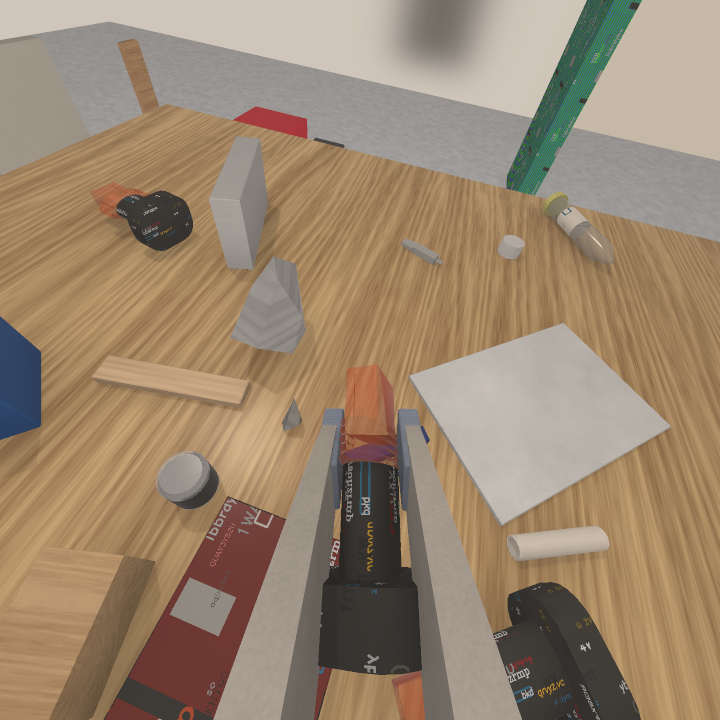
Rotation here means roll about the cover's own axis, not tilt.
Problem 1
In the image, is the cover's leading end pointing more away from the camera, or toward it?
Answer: away

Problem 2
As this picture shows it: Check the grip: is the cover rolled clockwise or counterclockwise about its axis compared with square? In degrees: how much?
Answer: 17° counterclockwise

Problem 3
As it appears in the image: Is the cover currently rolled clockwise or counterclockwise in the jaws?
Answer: counterclockwise
